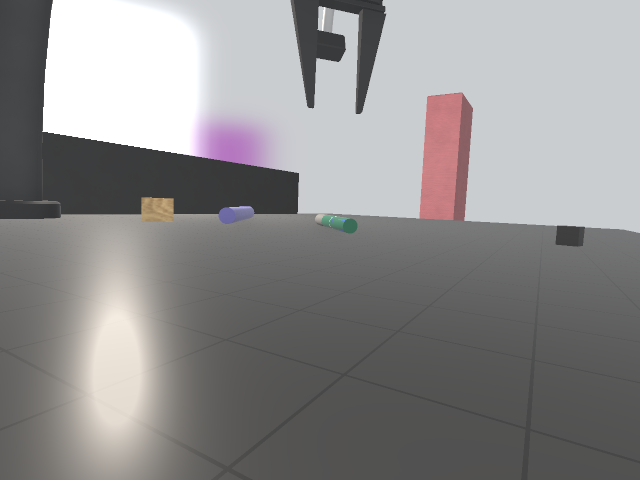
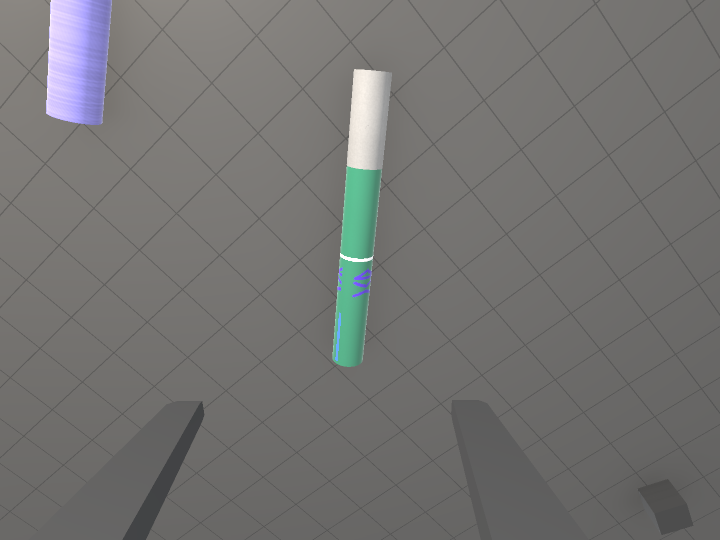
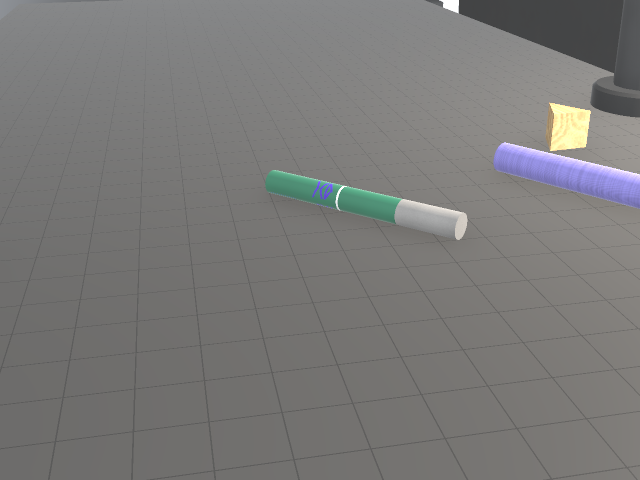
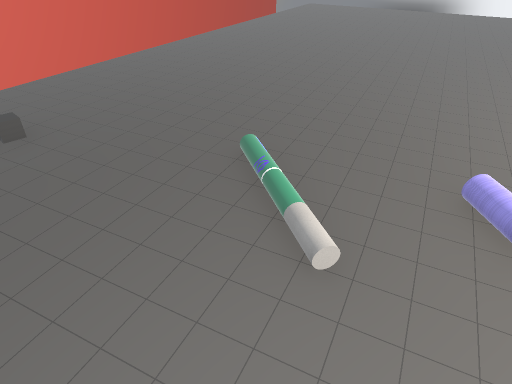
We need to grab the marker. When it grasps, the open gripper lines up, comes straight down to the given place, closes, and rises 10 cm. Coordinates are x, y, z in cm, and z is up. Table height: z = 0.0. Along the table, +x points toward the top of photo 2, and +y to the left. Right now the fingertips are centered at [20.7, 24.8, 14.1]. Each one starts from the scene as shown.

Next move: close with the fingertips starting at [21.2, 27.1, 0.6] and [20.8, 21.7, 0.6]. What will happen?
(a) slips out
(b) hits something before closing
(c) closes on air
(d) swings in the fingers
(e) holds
e

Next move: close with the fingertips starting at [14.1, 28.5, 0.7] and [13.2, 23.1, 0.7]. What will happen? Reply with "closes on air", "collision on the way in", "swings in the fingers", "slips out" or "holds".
closes on air

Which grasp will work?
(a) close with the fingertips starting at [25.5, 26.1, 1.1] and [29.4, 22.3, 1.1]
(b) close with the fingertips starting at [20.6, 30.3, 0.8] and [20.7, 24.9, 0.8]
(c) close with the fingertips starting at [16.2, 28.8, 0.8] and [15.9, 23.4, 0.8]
(c)

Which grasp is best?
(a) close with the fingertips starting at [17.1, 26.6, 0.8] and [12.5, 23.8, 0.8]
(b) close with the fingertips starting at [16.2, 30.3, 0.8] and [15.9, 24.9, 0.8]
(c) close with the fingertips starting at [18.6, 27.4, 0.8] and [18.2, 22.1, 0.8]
(c)

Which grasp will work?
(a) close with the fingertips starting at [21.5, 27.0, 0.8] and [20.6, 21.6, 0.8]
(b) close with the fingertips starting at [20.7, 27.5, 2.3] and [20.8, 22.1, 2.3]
(a)
